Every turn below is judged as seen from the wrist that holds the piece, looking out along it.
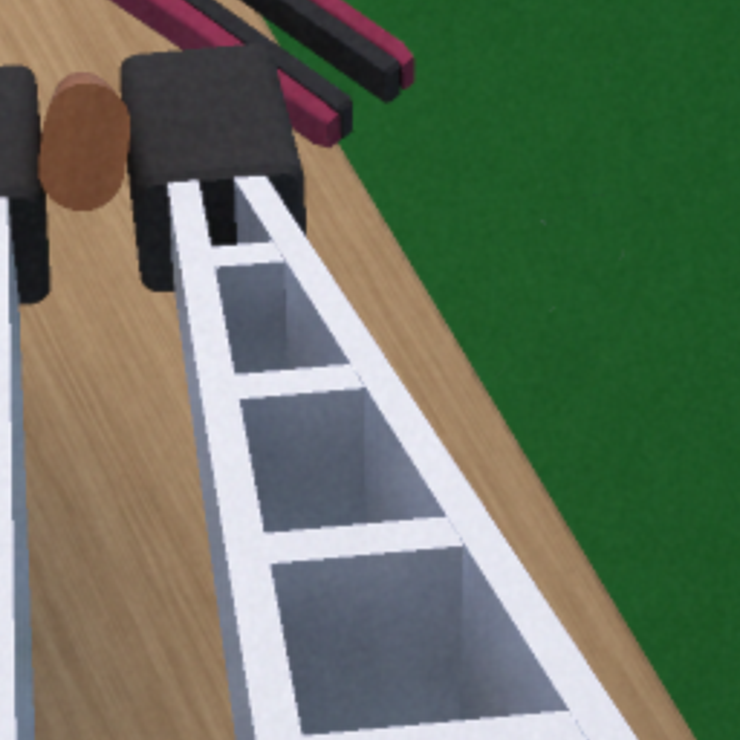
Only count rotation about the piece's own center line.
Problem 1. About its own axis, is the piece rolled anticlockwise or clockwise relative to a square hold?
Clockwise
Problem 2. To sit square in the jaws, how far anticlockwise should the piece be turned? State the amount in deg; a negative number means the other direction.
12
